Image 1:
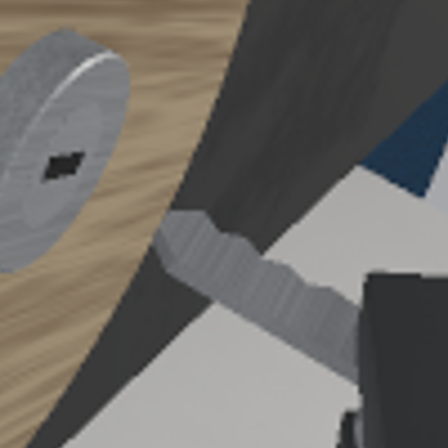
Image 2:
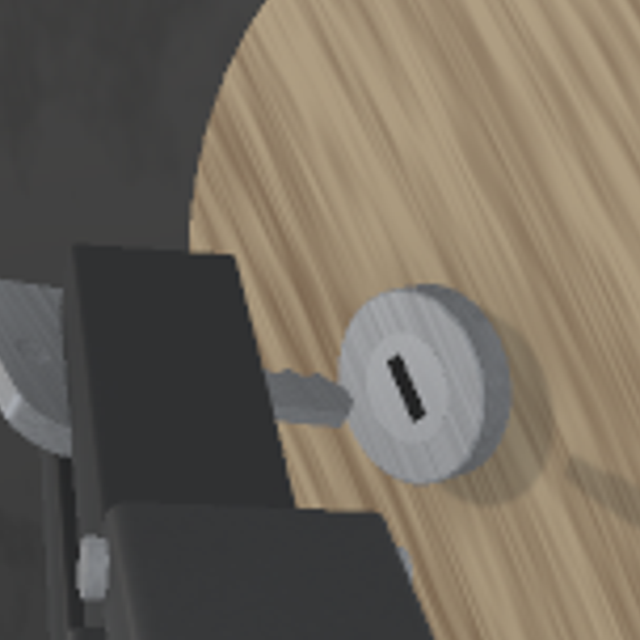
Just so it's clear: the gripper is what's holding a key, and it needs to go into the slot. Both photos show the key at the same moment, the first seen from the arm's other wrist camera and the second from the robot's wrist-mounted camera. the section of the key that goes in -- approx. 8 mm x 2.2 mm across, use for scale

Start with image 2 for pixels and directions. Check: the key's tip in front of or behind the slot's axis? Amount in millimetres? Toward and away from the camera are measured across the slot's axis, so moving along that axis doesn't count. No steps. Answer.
In front, 0.6 mm
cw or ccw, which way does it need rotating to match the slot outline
cw
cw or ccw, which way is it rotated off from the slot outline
ccw
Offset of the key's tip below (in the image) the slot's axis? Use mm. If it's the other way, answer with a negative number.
-0.3
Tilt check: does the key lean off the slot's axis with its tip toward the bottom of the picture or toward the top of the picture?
Down
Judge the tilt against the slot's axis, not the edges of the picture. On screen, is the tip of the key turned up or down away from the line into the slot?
down
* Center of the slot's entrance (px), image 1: (63, 165)
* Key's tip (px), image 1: (159, 225)
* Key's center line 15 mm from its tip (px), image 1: (289, 303)
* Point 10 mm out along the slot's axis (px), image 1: (146, 211)
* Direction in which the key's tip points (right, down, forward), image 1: [-0.86, -0.51, -0.08]
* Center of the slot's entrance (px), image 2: (406, 388)
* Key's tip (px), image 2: (345, 401)
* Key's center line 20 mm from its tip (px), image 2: (221, 386)
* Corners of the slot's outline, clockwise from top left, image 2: (386, 361), (400, 352), (427, 415), (413, 423)
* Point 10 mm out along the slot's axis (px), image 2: (352, 401)
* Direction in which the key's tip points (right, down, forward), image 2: [0.85, 0.11, 0.52]
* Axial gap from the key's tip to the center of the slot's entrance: 11.8 mm
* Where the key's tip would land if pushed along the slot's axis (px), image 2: (409, 385)
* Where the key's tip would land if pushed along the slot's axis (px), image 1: (61, 170)
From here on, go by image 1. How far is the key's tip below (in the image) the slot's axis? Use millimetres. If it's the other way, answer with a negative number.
0.5
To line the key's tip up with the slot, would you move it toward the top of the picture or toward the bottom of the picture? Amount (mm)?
Up, 0.5 mm
